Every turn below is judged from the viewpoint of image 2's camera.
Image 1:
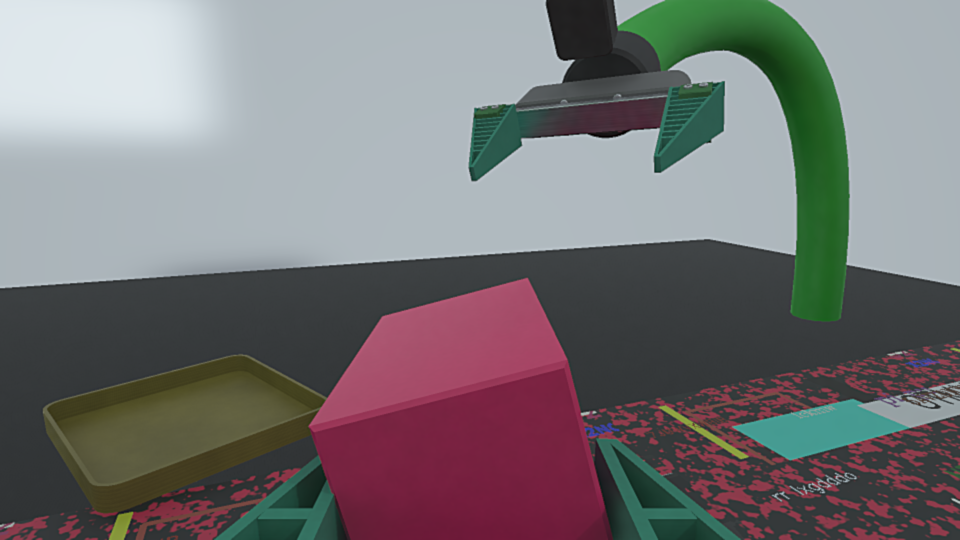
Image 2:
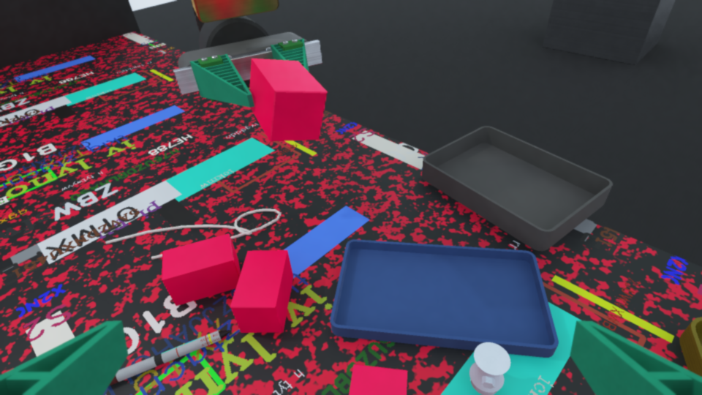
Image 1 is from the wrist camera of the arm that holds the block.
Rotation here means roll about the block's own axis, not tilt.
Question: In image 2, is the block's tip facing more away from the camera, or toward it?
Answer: Toward
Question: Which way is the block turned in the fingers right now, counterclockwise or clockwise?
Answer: Clockwise
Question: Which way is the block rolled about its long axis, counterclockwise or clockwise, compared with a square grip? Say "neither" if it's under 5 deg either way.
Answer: Clockwise
